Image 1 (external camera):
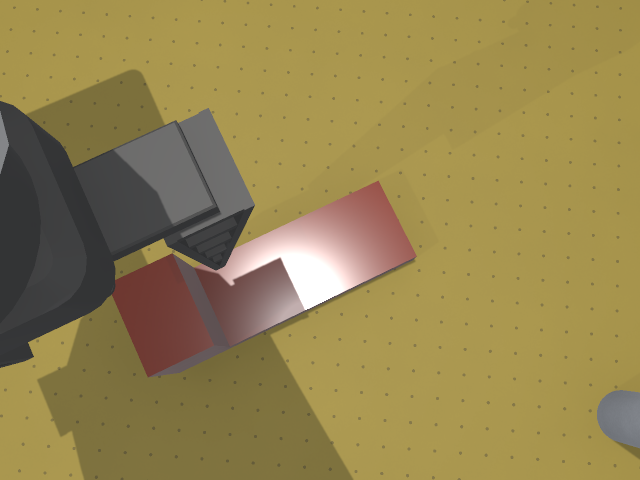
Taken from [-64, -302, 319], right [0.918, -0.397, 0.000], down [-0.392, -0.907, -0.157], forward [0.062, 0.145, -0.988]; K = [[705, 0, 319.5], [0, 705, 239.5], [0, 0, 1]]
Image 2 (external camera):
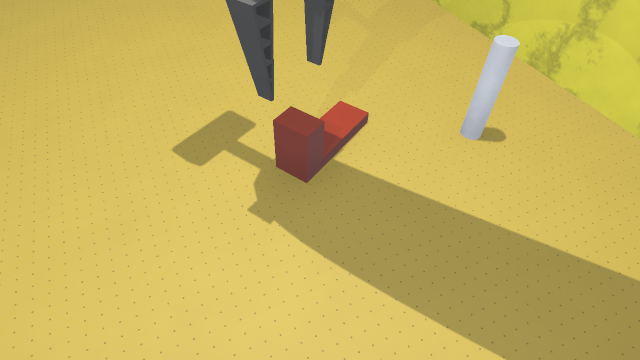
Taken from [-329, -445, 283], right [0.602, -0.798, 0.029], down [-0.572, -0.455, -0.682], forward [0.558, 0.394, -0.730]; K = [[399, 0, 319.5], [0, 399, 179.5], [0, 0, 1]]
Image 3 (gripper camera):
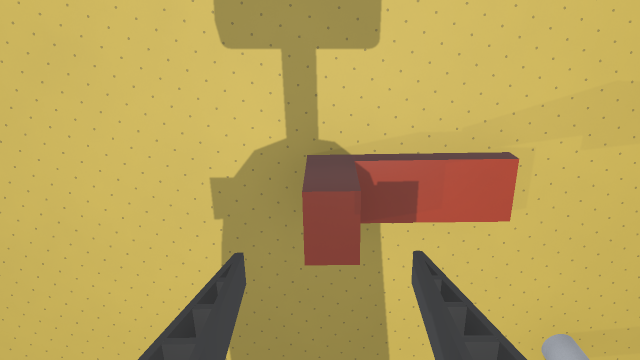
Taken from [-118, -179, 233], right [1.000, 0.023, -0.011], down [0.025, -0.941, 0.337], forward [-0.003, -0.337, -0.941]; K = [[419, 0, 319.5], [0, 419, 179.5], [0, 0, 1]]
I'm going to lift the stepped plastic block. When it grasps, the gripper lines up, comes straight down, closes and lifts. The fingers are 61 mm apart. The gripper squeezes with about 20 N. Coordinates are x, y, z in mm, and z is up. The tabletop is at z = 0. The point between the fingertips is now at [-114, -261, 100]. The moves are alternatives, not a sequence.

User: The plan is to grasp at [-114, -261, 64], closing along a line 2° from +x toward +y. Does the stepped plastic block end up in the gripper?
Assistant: No

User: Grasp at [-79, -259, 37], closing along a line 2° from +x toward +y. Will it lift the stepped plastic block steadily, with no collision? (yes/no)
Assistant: no

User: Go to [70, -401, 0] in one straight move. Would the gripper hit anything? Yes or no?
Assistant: Yes
